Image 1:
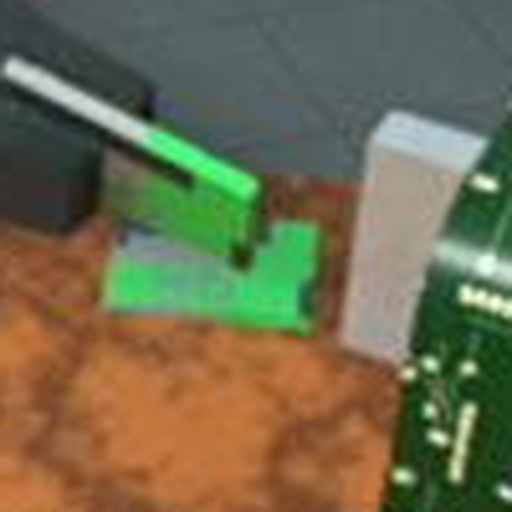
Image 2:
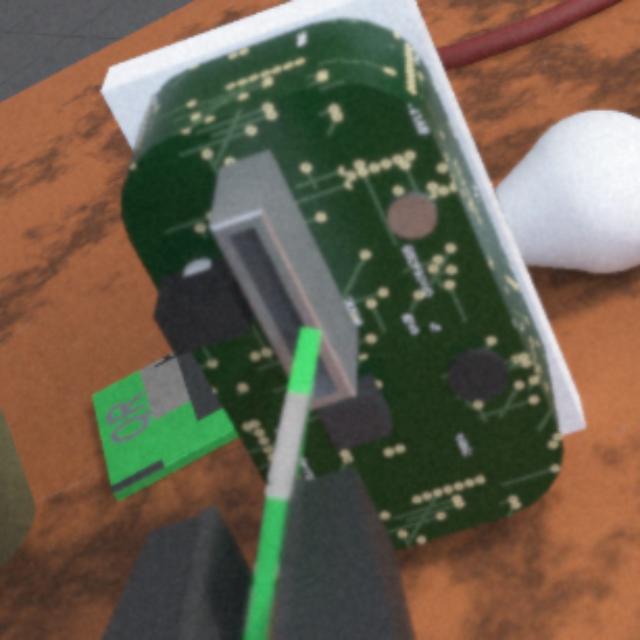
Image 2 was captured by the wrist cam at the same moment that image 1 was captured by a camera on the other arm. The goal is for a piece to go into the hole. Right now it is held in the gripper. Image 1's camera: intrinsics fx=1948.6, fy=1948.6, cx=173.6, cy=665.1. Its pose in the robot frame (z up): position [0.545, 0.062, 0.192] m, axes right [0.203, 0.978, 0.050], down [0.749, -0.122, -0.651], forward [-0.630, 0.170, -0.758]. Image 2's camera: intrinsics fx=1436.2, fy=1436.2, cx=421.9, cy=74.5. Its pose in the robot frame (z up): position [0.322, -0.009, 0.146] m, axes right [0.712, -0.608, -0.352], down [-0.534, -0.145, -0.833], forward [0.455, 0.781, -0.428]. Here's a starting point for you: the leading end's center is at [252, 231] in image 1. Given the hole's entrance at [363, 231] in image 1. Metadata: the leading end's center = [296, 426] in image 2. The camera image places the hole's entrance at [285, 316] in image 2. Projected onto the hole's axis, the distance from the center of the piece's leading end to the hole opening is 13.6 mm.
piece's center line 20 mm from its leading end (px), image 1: [105, 156]
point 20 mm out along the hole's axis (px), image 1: [206, 178]
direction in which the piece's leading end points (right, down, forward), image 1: [0.87, 0.47, -0.11]
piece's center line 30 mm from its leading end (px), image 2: [262, 599]
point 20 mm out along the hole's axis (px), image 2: [275, 430]
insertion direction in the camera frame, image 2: [-0.03, -0.45, 0.89]
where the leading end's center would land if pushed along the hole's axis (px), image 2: [301, 350]
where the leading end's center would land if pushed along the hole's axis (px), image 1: [358, 267]
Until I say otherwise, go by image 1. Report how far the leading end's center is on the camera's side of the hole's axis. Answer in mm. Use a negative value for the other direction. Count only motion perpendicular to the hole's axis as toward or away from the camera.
-3.3
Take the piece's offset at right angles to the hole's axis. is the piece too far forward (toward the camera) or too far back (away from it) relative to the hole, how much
too far back, 3.3 mm
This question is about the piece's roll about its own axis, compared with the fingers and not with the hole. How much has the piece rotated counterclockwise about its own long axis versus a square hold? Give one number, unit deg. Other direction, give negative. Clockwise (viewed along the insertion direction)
-30
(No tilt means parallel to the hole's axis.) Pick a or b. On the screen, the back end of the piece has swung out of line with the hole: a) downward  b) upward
b
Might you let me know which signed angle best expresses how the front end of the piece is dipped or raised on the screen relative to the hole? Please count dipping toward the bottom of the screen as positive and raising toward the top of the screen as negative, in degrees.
+8°
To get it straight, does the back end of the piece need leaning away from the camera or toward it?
Away from the camera
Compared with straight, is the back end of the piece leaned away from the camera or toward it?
Toward the camera
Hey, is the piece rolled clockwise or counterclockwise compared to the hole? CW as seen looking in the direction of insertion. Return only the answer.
clockwise
